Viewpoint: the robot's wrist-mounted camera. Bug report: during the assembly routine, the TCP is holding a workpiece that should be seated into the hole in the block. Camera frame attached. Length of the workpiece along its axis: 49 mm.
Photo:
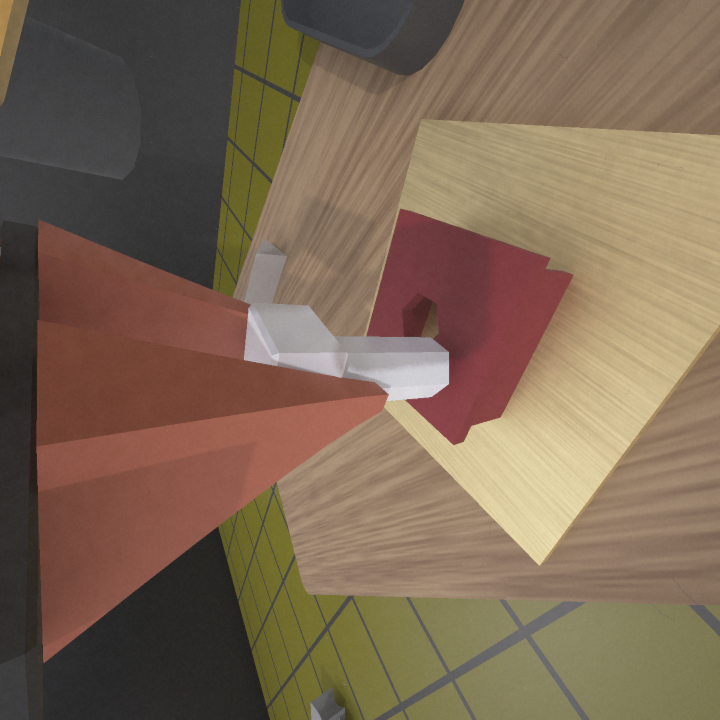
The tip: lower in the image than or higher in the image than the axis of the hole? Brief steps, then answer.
Tip at [430, 367], hole at [419, 321]
Gap along the axis ≈ 4.5 mm
Pushed straight in, it lands at [441, 365]
Its miss has a component of 46.3 px down in the image
Scale that way ≈ 3.35 px/mm
Offset = 46.3 / 3.35 = 13.8 mm
=> lower

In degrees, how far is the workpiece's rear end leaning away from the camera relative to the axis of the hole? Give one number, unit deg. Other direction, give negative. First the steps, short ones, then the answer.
If it were straight, the workpiece would be seen about 44° from end-on
It's seen about 50° from end-on
Its rear end leans 50 - 44 = 6° away from the camera, so its tip points towards the camera
=> 6

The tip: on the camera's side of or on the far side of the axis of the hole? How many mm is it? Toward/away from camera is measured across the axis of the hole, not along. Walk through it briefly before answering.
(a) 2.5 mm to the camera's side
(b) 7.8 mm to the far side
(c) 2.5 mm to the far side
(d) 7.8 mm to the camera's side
Tip at [430, 367], hole at [419, 321]
Gap along the axis ≈ 4.5 mm
Pushed straight in, it lands at [441, 365]
Its miss has a component of 19.3 px towards the camera
Scale that way ≈ 2.47 px/mm
Offset = 19.3 / 2.47 = 7.8 mm
=> d

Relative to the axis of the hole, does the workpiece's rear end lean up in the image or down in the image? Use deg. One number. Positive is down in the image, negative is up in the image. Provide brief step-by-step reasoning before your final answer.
Tip at [430, 367]
30 mm back along its center line: [334, 371]
If it were straight, that would be at [341, 378]
The difference has a component of 7.6 px up in the image
At about 4.18 px/mm, that's 7.6 / 4.18 = 1.8 mm
Its rear end leans asin(1.8 / 30) = 3° that way, so its tip points down in the image
=> -3
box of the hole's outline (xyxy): [402, 293, 438, 347]
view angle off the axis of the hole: 45°
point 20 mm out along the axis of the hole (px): [366, 322]
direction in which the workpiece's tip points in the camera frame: [0.88, -0.02, 0.48]
